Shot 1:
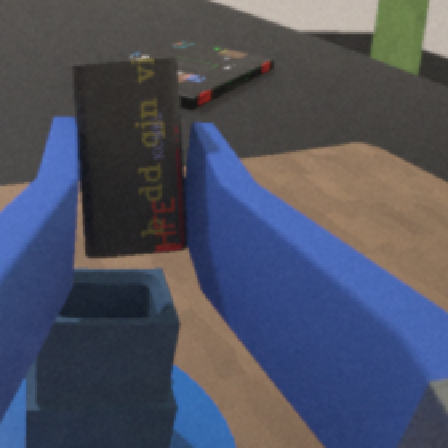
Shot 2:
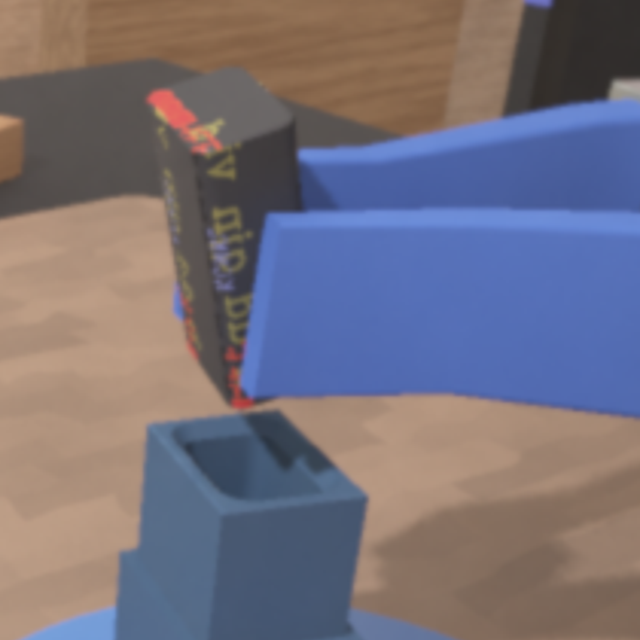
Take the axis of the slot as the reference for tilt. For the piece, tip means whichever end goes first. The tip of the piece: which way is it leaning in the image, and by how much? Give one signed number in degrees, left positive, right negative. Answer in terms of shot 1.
-9°

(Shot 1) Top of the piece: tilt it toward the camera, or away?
Toward

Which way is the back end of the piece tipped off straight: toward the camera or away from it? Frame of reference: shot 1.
The back end is tipped away from the camera.

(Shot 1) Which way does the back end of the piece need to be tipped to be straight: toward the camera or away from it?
The back end needs to be tipped toward the camera.

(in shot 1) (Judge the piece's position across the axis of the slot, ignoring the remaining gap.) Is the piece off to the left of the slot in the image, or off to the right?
It's off to the right.
